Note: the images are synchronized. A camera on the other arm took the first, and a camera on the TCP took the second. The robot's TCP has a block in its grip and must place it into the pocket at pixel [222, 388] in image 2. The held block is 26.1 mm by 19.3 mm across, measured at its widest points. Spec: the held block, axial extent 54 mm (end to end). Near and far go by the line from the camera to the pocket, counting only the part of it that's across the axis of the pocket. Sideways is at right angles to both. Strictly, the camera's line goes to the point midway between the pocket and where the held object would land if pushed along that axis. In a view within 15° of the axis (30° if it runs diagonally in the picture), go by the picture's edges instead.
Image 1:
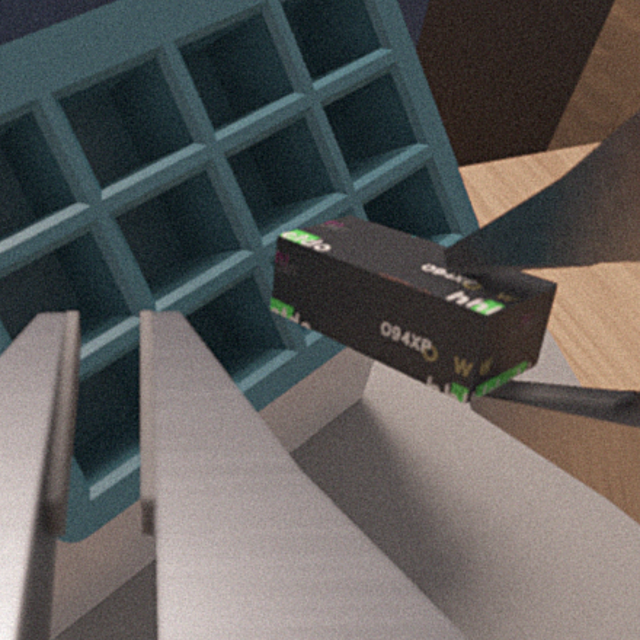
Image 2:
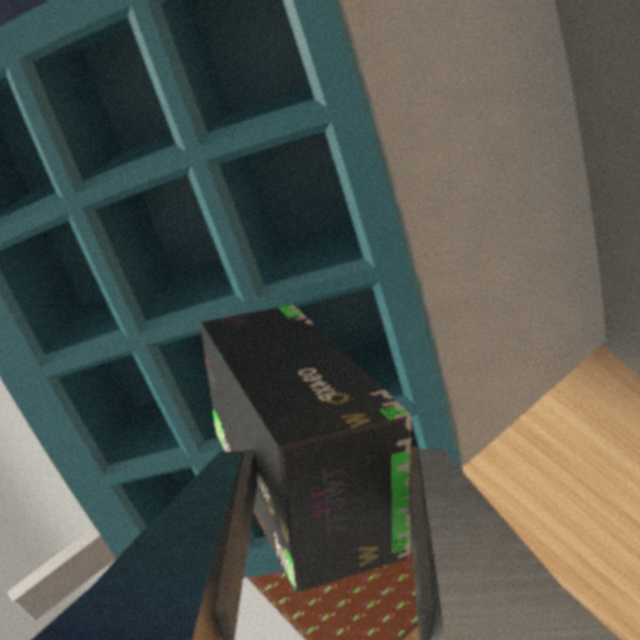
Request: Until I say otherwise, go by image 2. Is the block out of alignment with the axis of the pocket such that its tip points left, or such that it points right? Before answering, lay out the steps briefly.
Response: Tip at (253, 370)
50 mm back along its center line: (340, 494)
If it were straight, that would be at (210, 539)
The difference has a component of 111.3 px right
At about 6.61 px/mm, that's 111.3 / 6.61 = 16.8 mm
Its tail end leans asin(16.8 / 50) = 20° that way, so its tip points left
Final answer: left
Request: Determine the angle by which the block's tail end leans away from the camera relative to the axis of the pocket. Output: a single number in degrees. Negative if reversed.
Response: -15
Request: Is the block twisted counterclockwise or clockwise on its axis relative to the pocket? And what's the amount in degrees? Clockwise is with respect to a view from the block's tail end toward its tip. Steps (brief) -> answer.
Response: Across its tip, its midline runs from (210, 379) to (294, 361)
Matched to the pocket, that would run from (213, 389) to (292, 352)
So it's rolled about 15° clockwise
Final answer: clockwise, 15°
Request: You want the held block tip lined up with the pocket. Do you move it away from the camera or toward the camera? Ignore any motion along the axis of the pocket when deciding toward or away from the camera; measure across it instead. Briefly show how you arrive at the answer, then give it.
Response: Image 2: tip at (253, 370), pocket at (222, 388)
Image 1: tip at (309, 261), pocket at (185, 233)
Let g be the gap along the axis, d the offset away from image 2's camera, and s the offset to the right in image 2
s ≈ 5.6 mm
In image 2 it looks -5.6 mm out along the axis: 0.56 g + 0.83 d - 0.02 s = -5.6
In image 1 it looks 29.0 mm out along the axis: 0.52 g - 0.8 d - 0.31 s = 29.0
Solving: g = 24.0 mm, d = -22.8 mm
Final answer: away
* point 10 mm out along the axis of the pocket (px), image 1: (205, 229)
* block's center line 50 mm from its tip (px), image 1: (494, 335)
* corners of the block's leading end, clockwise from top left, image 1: (276, 236), (347, 217), (339, 283), (270, 307)
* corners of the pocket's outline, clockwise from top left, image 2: (155, 350), (244, 324), (286, 425), (203, 445)
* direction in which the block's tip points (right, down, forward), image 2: [-0.40, -0.47, 0.79]
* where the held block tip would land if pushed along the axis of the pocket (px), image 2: (267, 319)
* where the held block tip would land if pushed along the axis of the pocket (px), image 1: (253, 268)
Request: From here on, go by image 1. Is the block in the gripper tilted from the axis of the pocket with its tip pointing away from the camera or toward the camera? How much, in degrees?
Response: toward, 8°
